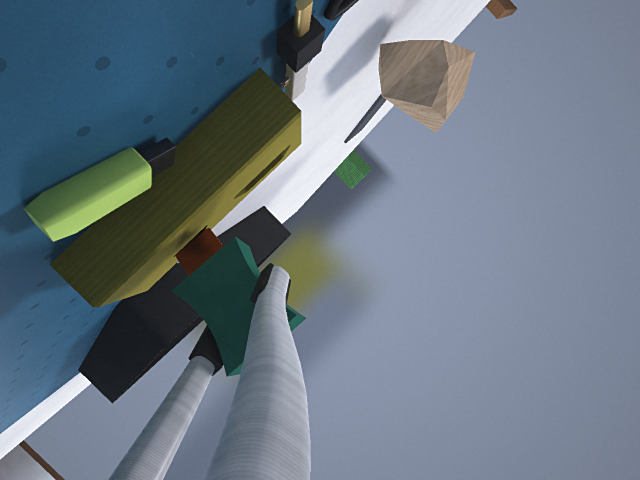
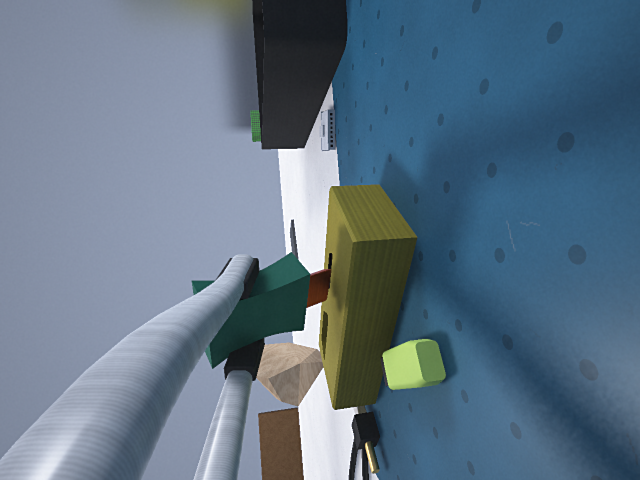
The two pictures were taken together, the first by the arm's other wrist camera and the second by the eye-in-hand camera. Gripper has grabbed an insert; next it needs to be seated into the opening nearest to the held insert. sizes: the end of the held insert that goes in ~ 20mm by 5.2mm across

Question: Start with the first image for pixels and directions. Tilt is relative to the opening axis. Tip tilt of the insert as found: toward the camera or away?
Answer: As found, the tip is tilted 21° away from the camera.

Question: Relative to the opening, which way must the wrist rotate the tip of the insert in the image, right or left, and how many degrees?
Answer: Left, 7 degrees

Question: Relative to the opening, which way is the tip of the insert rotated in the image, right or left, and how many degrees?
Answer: Right, 7 degrees

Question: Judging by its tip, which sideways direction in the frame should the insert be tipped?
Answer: Left

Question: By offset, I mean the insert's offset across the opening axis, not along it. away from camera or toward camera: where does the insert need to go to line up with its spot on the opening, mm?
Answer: away from camera, 7.8 mm

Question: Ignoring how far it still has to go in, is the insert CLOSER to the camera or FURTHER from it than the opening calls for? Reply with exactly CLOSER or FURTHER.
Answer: CLOSER
